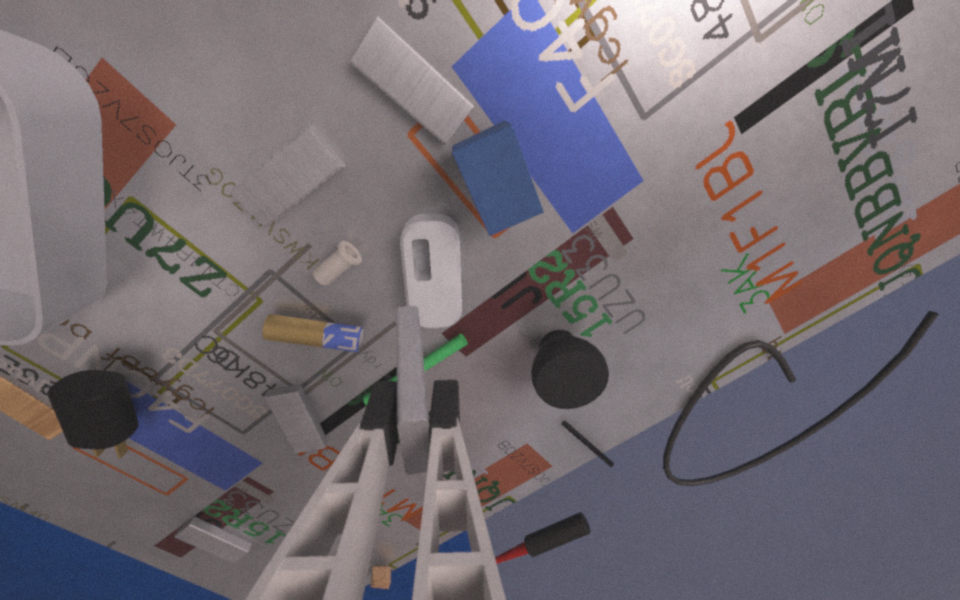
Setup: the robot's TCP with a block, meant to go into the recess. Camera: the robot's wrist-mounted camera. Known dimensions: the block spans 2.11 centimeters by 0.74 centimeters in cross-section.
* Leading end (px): [410, 330]
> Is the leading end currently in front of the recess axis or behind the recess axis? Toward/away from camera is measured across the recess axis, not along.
Behind
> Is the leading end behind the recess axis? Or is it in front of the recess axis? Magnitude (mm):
1.1 mm behind
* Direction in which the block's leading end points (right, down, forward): [-0.18, -0.54, 0.82]
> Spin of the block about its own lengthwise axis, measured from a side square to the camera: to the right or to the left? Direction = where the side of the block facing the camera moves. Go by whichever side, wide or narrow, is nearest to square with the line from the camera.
Left
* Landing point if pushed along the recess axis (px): [422, 262]
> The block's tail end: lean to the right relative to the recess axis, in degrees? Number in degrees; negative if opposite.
+8
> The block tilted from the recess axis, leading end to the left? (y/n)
Yes
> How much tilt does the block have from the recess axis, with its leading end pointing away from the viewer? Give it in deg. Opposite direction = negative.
-4
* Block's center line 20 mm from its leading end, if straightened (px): [403, 365]
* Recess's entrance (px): [421, 260]
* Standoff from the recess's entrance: 62.7 mm
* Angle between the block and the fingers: 10°
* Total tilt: 9°
